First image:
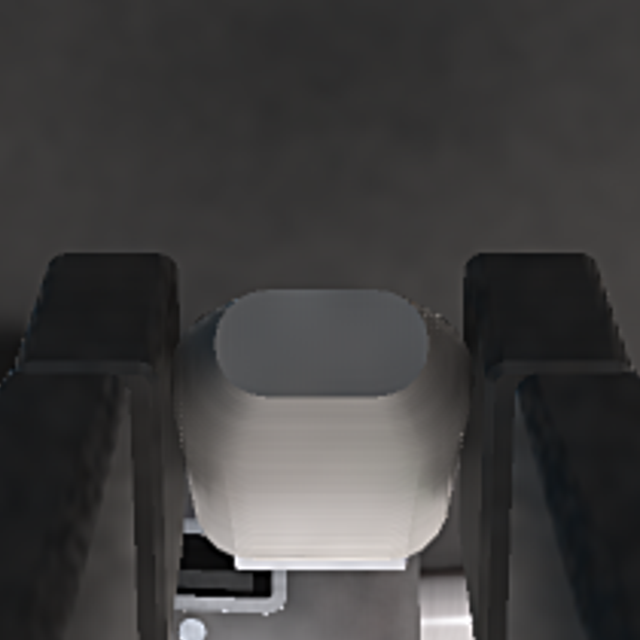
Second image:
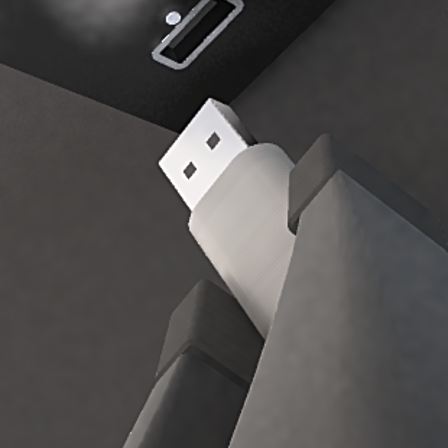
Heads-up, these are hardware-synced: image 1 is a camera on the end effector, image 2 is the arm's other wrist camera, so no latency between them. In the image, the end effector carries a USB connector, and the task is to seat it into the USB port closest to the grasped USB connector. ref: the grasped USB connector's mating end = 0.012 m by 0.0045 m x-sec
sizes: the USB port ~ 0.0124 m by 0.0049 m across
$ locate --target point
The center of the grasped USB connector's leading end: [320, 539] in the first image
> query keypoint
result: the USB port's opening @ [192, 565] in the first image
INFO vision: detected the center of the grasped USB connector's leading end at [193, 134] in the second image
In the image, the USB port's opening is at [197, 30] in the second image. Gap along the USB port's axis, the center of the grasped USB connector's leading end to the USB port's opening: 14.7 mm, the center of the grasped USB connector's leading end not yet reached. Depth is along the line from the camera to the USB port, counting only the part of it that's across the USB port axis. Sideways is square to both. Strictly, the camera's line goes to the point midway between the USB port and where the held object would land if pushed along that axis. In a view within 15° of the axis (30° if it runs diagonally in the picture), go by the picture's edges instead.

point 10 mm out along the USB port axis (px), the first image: [207, 533]
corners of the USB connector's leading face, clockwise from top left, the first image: [235, 508], [405, 508], [406, 571], [235, 570]
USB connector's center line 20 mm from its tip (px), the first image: [320, 463]
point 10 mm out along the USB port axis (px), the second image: [223, 78]
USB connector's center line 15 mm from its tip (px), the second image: [245, 204]
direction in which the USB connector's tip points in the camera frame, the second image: [-0.49, -0.65, 0.58]
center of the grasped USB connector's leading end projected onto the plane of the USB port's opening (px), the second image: [157, 62]
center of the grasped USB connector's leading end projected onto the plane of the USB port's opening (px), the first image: [289, 585]
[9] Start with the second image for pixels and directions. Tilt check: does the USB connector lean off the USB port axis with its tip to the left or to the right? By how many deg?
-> left, 8°
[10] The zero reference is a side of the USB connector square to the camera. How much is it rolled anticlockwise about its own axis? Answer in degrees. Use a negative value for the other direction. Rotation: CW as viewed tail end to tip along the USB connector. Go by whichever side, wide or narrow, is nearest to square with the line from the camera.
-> 22
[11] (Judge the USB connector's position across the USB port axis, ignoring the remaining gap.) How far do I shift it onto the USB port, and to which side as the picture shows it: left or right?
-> 7 mm to the right
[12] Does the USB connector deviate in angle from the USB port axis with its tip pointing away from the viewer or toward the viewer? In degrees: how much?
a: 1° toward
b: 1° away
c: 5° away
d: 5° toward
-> c
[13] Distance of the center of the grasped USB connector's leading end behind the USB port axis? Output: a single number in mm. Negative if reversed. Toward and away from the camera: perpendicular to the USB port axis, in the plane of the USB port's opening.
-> 2
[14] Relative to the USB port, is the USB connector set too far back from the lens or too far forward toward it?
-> Too far back from the lens, 2 mm.
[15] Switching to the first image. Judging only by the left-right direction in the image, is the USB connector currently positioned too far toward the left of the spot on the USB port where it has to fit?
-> No
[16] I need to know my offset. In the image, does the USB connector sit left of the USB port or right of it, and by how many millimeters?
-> Right of it, 7 mm
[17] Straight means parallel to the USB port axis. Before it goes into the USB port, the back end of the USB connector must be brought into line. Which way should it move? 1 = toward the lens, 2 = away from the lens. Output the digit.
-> 2
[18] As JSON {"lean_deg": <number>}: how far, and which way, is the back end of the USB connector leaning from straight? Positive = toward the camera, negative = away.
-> {"lean_deg": 5}
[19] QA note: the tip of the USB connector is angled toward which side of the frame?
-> Right
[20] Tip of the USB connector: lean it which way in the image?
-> Left
